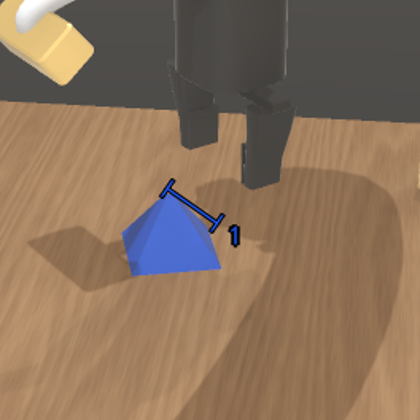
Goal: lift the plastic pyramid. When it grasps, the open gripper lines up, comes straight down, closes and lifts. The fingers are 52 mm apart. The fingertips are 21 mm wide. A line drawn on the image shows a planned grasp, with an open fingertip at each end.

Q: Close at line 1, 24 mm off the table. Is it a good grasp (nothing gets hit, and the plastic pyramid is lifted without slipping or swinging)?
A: No.
